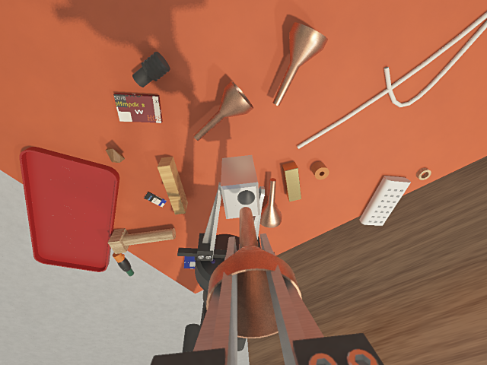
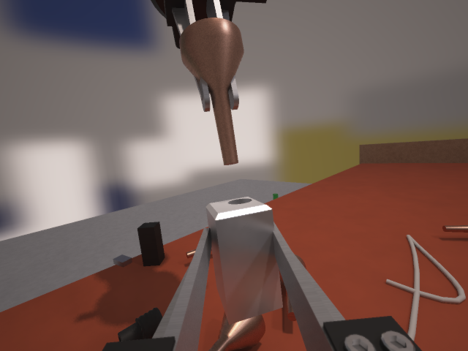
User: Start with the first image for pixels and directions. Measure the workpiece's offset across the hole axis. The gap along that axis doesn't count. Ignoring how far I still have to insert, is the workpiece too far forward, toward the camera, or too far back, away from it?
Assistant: It's too far forward.
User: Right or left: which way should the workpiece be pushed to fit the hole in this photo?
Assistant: It should be pushed to the right.
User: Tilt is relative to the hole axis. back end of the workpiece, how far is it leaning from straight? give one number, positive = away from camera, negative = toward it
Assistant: -9°
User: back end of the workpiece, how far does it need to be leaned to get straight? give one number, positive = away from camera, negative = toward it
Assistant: +9°
